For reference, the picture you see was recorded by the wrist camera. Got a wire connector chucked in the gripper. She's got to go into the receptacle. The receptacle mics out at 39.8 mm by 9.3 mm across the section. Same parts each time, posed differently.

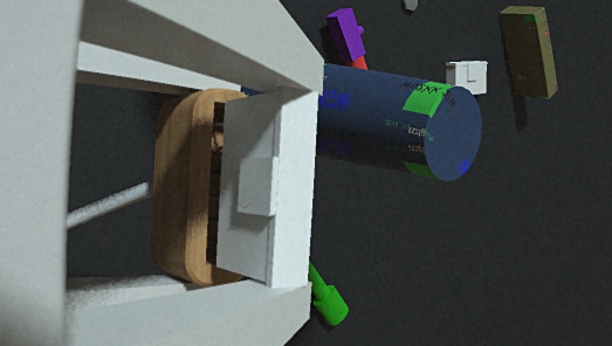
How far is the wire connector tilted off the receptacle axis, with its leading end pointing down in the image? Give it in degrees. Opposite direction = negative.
0.0
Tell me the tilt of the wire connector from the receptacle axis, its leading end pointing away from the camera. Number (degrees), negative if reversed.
0.0
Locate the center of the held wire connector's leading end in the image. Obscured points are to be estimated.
(235, 184)
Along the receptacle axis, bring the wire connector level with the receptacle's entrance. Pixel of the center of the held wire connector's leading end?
(226, 184)

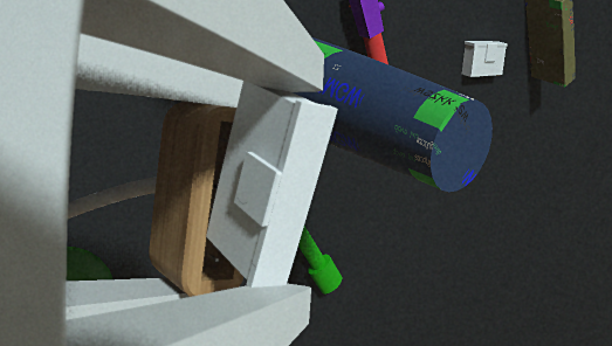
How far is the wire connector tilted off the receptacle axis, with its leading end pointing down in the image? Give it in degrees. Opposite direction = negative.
-11.0
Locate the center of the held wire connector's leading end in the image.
(239, 161)
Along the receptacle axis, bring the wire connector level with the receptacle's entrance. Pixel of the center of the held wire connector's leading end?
(231, 159)

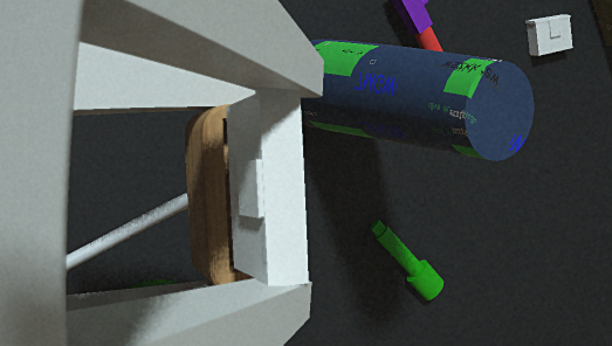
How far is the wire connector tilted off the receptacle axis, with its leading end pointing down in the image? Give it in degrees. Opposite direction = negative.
2.3
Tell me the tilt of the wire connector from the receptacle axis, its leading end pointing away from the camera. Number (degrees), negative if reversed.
-0.3
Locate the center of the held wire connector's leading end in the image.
(246, 186)
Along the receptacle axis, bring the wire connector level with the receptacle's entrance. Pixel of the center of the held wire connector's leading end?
(237, 185)
